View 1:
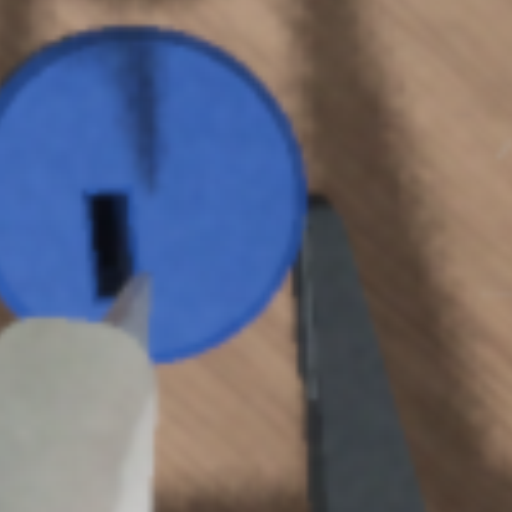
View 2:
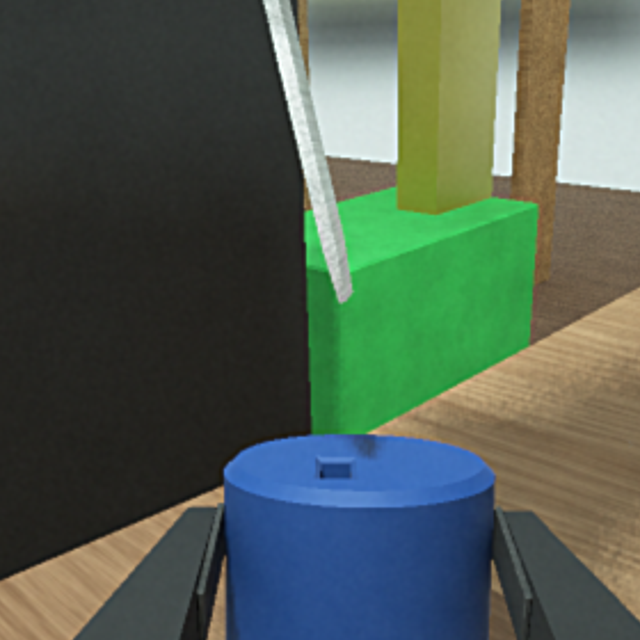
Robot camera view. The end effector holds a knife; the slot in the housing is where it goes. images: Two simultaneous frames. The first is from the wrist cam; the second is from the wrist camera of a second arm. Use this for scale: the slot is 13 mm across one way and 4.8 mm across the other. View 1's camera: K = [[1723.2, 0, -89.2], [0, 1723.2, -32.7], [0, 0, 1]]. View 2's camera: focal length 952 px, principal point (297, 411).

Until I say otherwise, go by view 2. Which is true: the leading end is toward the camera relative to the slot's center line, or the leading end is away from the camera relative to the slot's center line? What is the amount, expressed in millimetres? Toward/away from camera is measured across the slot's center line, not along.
toward, 4.2 mm

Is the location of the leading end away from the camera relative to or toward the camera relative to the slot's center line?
toward

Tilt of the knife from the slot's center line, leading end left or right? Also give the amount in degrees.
right, 14°

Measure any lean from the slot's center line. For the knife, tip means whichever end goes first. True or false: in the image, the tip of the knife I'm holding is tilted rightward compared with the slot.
True

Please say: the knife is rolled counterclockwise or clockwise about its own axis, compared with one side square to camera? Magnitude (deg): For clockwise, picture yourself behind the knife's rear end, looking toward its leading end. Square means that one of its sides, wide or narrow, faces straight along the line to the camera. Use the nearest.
clockwise, 9°

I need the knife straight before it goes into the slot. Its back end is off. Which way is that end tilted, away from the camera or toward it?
Toward the camera.

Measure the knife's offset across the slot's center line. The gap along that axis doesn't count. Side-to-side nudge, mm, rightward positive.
-1.2 mm

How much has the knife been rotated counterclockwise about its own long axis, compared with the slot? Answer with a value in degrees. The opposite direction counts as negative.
-8
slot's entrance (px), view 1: (112, 245)
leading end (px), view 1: (145, 310)
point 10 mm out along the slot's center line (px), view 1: (119, 255)
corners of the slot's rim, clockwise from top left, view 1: (88, 194), (126, 191), (136, 295), (98, 298)
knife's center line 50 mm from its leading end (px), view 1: (61, 451)
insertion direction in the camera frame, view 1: [0.04, 0.04, 1.00]
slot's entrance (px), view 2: (336, 467)
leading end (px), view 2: (346, 297)
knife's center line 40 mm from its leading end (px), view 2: (279, 10)
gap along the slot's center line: 26.4 mm
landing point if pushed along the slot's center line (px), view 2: (344, 474)
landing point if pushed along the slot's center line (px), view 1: (124, 277)

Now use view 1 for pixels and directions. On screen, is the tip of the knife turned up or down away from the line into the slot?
up

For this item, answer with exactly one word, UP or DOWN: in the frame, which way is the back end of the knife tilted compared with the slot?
DOWN
